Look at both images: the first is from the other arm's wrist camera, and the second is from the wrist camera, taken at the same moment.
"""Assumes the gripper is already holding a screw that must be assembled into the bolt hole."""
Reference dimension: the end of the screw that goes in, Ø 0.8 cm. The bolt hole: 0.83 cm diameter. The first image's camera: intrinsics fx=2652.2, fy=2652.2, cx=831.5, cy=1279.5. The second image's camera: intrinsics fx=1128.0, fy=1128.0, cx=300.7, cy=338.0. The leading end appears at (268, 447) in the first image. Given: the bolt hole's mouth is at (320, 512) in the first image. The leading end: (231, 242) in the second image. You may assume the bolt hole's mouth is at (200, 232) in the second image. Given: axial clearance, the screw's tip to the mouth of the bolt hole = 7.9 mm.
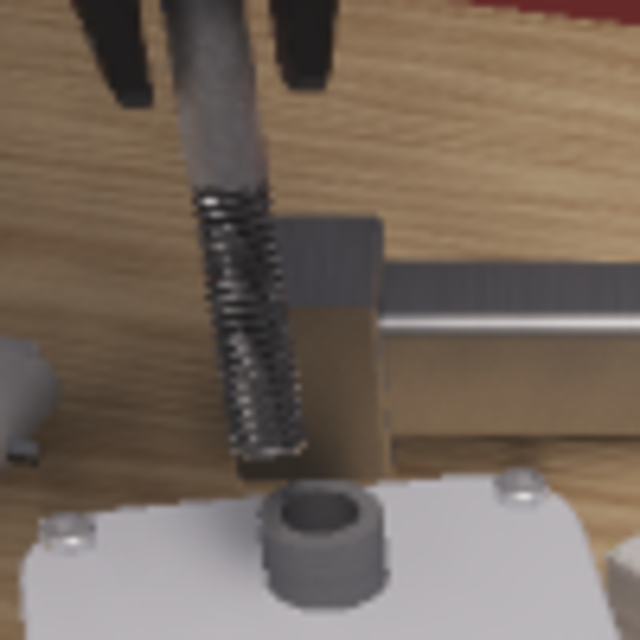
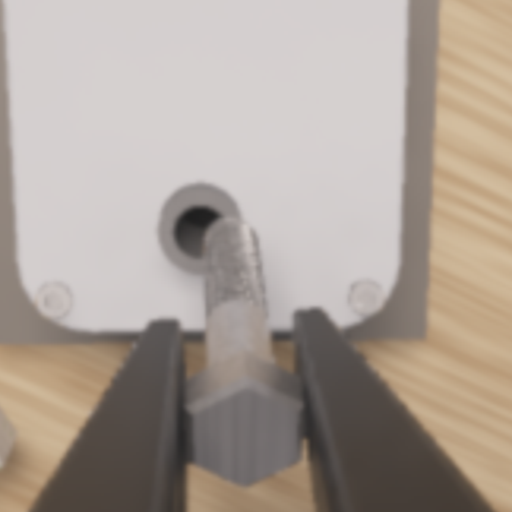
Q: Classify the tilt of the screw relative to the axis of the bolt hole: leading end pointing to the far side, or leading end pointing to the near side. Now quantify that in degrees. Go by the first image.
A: Near side, 14.5 degrees
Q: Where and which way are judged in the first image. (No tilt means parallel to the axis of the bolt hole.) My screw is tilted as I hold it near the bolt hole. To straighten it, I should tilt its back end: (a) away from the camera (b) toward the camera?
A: b
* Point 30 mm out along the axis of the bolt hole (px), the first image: (288, 236)
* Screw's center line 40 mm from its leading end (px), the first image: (205, 16)
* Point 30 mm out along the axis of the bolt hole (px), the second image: (199, 272)
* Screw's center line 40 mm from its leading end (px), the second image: (242, 390)
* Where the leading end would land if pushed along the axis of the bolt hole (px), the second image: (229, 232)
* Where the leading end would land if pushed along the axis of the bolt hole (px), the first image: (277, 516)
